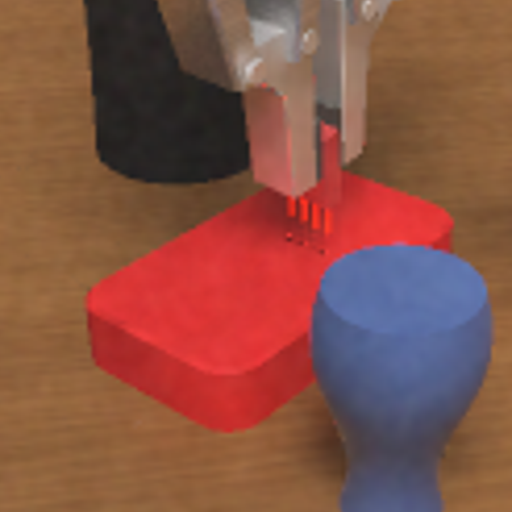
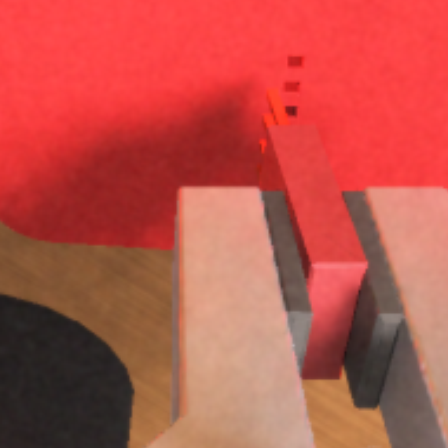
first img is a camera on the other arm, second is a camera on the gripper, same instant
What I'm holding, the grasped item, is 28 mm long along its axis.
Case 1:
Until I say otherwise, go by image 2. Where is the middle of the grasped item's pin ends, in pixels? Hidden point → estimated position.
(266, 130)
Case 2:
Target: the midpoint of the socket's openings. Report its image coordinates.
(289, 100)
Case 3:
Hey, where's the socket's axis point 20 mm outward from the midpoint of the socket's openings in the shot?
(303, 232)
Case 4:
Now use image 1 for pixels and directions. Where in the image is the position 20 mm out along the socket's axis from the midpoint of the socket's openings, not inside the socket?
(306, 168)
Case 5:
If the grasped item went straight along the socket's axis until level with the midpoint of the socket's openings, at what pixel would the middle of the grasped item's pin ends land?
(310, 239)
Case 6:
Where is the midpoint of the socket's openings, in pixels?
(306, 245)
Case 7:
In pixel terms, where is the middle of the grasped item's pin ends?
(310, 223)
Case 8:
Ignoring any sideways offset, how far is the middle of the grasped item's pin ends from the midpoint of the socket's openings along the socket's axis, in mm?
4 mm
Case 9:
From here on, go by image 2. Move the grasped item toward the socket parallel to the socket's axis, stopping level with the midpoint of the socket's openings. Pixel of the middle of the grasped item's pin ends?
(264, 106)
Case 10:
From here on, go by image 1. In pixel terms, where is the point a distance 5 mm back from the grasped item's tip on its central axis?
(309, 206)
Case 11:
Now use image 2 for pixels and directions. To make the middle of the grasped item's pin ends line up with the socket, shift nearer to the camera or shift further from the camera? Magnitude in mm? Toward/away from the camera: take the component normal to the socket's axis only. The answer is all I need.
Nearer, 1 mm
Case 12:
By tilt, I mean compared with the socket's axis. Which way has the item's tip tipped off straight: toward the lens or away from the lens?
Away from the lens, by 2°.
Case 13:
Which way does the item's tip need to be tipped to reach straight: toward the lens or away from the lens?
Toward the lens, by 2°.
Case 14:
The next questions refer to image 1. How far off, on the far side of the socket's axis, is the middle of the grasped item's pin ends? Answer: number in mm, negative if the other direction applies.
3
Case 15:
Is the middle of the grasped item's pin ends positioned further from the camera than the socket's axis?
Yes
